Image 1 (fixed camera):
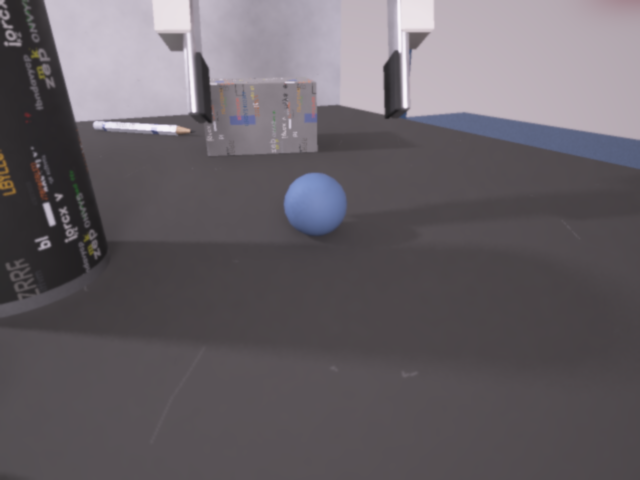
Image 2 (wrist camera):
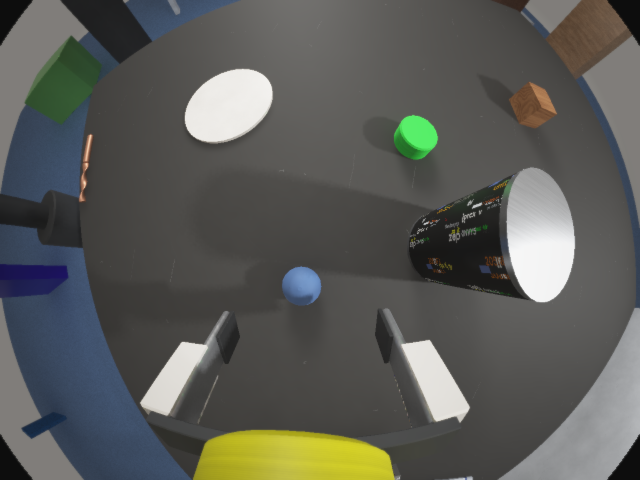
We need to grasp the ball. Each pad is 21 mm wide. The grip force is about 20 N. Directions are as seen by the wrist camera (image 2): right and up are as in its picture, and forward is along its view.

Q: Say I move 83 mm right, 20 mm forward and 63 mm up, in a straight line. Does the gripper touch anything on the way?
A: Yes
